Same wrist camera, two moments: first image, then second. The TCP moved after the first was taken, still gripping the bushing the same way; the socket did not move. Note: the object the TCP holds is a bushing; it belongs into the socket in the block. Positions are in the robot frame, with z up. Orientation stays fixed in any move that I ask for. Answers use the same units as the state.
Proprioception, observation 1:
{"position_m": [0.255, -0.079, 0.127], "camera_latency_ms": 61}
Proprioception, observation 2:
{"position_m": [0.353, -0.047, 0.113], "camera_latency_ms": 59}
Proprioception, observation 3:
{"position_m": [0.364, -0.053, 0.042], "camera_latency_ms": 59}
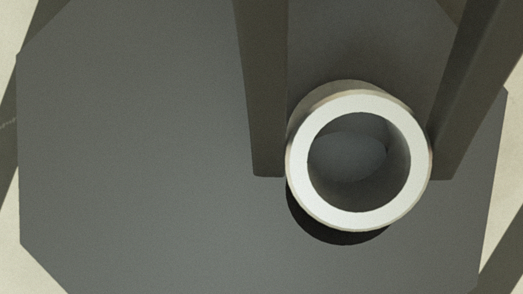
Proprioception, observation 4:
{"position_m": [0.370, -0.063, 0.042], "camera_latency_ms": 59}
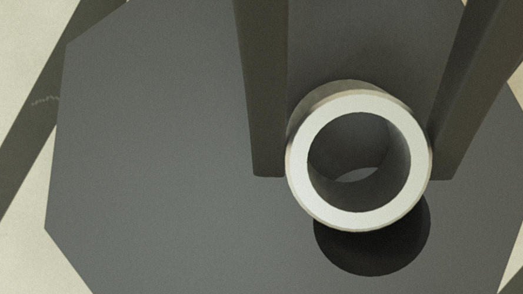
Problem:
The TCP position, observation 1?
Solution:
[0.255, -0.079, 0.127]
